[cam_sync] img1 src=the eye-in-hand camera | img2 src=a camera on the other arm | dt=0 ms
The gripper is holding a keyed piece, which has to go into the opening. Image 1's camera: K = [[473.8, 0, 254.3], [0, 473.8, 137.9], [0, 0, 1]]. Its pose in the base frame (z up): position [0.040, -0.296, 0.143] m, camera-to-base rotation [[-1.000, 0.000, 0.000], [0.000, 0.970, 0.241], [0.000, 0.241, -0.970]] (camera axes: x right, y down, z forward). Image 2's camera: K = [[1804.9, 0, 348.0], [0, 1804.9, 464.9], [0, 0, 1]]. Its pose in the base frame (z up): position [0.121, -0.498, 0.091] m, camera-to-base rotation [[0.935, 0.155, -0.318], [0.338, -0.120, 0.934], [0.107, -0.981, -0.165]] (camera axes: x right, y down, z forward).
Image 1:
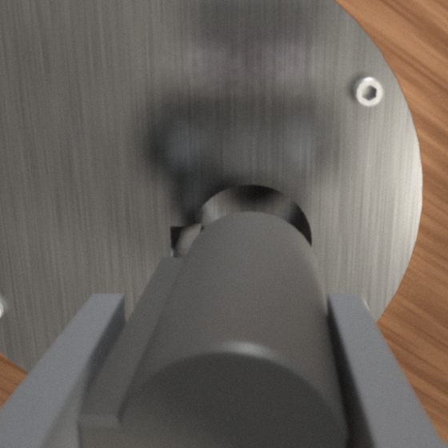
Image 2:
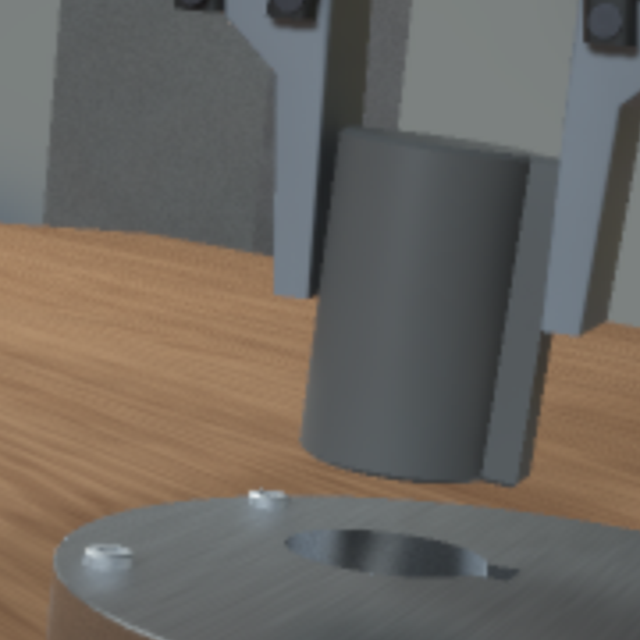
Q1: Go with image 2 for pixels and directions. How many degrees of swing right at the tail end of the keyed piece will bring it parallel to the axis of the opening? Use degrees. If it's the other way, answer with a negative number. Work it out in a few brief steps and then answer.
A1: Leading end at (396,458)
30 mm back along its center line: (425,262)
If it were straight, that would be at (419,260)
The difference has a component of 6.2 px right
At about 6.76 px/mm, that's 6.2 / 6.76 = 0.9 mm
Its tail end leans asin(0.9 / 30) = 2° that way, so its leading end points left
Answer: -2
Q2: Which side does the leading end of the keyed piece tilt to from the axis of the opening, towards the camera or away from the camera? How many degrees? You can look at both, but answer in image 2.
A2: 4° away
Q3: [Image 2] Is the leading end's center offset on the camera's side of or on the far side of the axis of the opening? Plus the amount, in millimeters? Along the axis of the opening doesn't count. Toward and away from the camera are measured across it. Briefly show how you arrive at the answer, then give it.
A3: Image 2: leading end at (396,458), opening at (386,552)
Image 1: leading end at (251,273), opening at (250,242)
Let g be the gap along the axis, d the offset away from image 2's camera, and s the offset to the right in image 2
s ≈ 0.0 mm
In image 2 it looks 14.2 mm out along the axis: 0.98 g + 0.21 d = 14.2
In image 1 it looks 6.8 mm out along the axis: 0.44 g + 0.85 d + 0.28 s = 6.8
Solving: g = 14.4 mm, d = 0.6 mm
Answer: 0.6 mm to the far side
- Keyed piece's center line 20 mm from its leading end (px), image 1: (244,324)
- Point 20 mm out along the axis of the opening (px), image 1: (250,285)
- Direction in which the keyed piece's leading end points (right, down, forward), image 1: [0.05, -0.19, 0.98]
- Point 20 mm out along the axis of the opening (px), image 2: (400,423)
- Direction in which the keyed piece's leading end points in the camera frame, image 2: [-0.13, 0.96, 0.23]
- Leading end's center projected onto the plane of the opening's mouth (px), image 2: (386,551)
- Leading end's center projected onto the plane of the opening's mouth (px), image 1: (251,244)
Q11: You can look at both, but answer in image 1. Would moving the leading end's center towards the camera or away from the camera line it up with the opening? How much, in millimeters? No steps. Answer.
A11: 0.4 mm towards
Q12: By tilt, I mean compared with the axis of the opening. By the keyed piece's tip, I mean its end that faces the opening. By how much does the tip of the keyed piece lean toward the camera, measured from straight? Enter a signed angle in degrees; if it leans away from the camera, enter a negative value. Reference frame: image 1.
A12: -3°
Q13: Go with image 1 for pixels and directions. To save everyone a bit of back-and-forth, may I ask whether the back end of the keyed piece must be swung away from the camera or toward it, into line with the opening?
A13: Away
